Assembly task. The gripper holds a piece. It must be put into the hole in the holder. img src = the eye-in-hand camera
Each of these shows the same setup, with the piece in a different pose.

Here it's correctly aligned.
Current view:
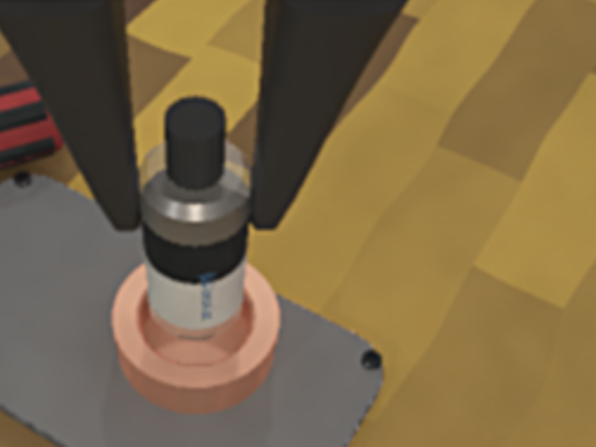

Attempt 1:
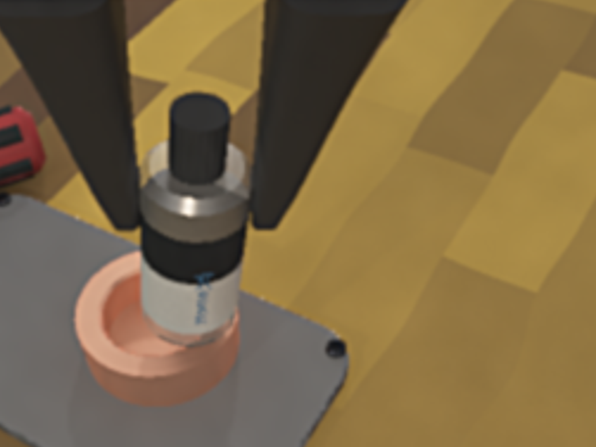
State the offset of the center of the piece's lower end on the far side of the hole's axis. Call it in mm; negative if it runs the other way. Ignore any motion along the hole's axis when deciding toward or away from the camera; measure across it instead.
-7.3

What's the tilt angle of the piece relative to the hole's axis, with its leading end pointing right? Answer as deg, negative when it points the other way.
-7
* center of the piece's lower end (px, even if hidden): (188, 313)
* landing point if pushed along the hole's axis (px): (190, 326)

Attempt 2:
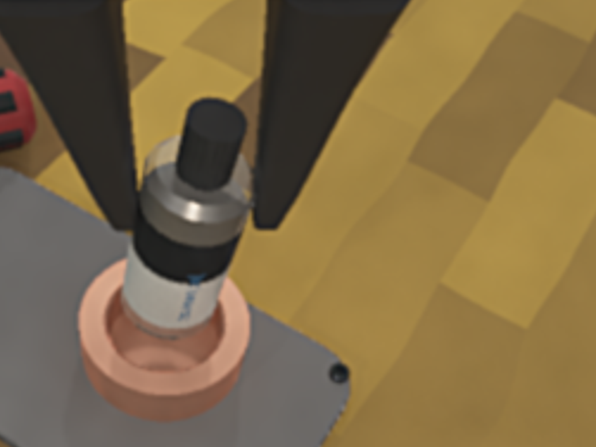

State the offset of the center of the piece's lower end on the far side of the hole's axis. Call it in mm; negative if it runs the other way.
3.3

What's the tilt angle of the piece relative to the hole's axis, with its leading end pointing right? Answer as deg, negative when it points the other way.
-6
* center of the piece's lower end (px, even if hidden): (166, 304)
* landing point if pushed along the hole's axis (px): (166, 308)

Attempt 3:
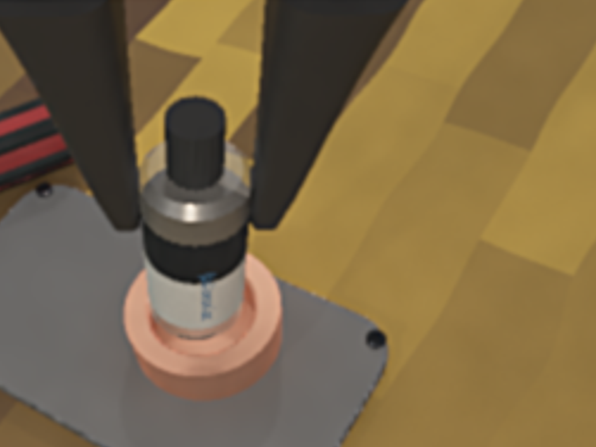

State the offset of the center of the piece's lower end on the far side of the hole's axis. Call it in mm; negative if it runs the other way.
-7.6

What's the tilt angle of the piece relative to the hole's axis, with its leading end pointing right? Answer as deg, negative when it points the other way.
-7
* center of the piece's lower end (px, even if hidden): (195, 305)
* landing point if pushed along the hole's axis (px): (201, 332)

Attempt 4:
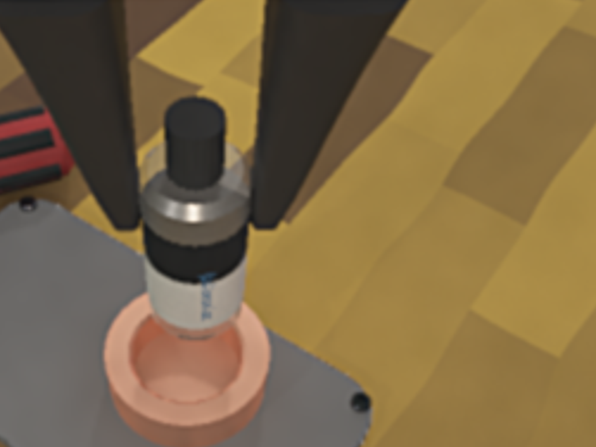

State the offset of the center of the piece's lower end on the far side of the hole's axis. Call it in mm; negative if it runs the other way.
6.5

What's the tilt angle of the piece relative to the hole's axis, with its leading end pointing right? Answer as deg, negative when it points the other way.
0
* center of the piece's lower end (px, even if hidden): (195, 305)
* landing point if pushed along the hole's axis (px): (195, 328)

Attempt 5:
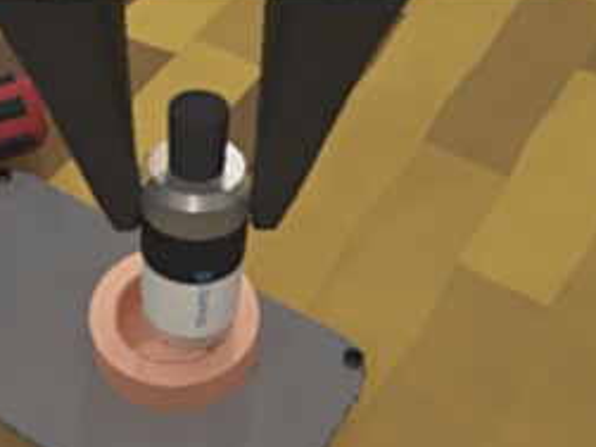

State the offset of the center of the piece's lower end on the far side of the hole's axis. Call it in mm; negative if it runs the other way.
-3.0

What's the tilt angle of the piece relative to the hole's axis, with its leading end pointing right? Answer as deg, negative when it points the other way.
-2
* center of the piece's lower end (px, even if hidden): (189, 318)
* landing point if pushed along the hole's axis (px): (189, 321)

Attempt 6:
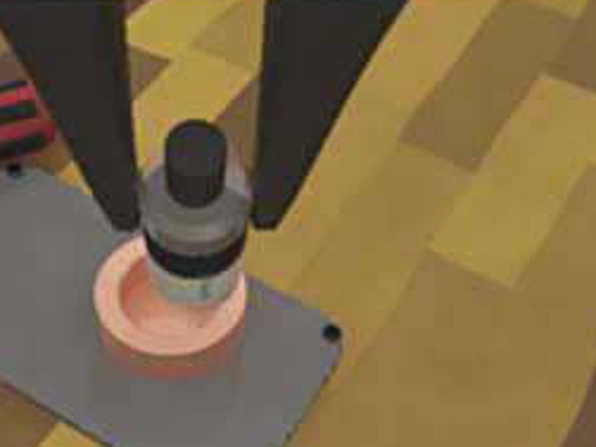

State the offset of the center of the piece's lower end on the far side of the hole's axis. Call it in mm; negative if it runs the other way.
-7.6
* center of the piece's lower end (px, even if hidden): (195, 272)
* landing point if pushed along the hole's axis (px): (195, 313)

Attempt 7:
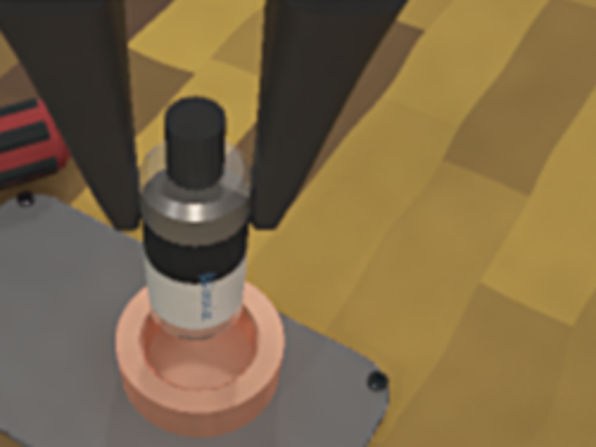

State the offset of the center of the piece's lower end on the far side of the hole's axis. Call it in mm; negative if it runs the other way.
5.5

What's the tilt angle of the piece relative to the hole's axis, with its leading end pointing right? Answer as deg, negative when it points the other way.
-1
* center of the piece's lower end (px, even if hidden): (195, 305)
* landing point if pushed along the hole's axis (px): (196, 318)
